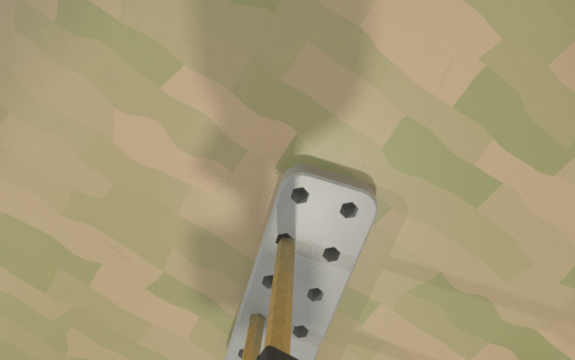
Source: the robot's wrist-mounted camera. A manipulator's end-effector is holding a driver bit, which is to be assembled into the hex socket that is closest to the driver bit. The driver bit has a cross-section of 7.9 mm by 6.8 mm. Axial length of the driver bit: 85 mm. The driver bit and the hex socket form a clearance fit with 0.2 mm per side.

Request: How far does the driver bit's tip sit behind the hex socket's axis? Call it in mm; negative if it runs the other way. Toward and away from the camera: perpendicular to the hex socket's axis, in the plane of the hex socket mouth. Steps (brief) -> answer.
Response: Leading end at (286, 244), hex socket at (284, 240)
Gap along the axis ≈ 0.3 mm
Pushed straight in, it lands at (286, 243)
Its miss has a component of 2.7 px away from the viewer
Scale that way ≈ 1.97 px/mm
Offset = 2.7 / 1.97 = 1.4 mm
Final answer: 1.4
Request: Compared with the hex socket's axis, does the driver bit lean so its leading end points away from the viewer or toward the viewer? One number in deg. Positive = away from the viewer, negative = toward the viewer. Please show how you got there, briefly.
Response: Leading end at (286, 244)
50 mm back along its center line: (279, 317)
If it were straight, that would be at (277, 321)
The difference has a component of 4.0 px toward the viewer
At about 2.42 px/mm, that's 4.0 / 2.42 = 1.7 mm
Its rear end leans asin(1.7 / 50) = 2° that way, so its leading end points away from the viewer
Final answer: 2
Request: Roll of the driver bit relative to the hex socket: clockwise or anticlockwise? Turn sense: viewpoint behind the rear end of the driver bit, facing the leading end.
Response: clockwise
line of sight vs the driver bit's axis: 29°
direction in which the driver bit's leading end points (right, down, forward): [0.04, -0.34, 0.94]
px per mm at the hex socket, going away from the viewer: 2.0
